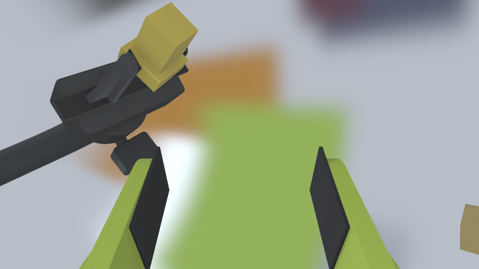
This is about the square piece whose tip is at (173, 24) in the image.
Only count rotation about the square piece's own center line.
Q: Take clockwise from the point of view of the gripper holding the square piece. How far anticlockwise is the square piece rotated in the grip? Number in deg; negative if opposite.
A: -15
